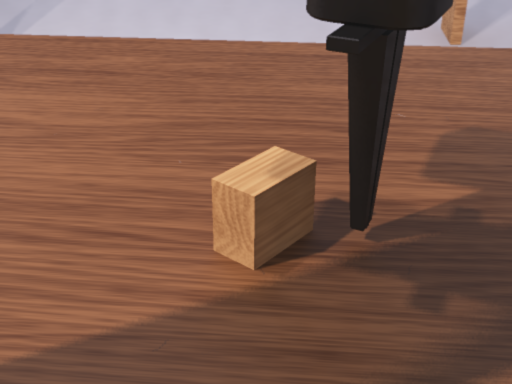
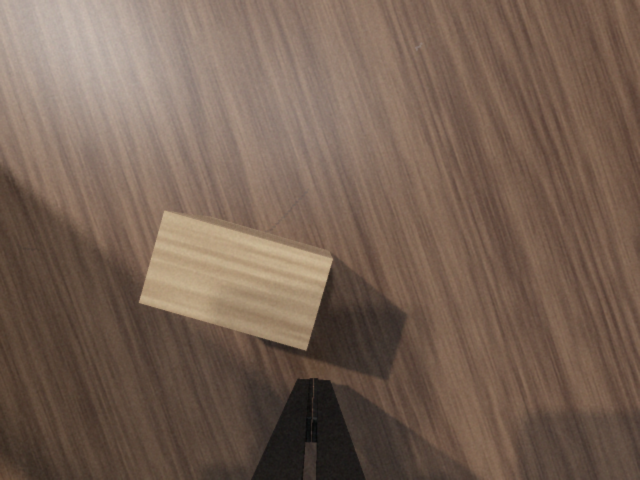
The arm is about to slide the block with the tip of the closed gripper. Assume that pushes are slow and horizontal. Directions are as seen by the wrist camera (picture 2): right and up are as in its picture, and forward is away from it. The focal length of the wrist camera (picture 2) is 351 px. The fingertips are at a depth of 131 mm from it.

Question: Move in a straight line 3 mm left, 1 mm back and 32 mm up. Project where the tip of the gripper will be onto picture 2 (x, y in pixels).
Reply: (304, 301)

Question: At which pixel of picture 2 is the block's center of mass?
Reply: (250, 272)

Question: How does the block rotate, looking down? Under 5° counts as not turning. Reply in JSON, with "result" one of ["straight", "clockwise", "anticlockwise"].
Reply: {"result": "anticlockwise"}

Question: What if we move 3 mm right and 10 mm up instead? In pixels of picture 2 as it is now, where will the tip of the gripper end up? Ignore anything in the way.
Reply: (321, 360)

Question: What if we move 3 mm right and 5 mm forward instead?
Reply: (322, 382)
